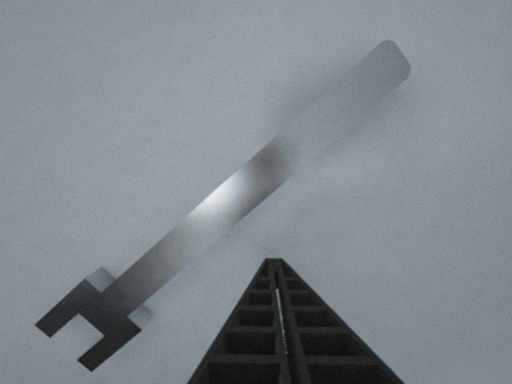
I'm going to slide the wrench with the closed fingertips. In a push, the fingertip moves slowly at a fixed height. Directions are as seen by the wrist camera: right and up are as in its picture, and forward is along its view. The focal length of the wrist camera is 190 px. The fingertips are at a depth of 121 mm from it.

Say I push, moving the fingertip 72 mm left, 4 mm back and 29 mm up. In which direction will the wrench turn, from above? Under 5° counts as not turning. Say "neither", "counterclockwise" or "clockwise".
neither
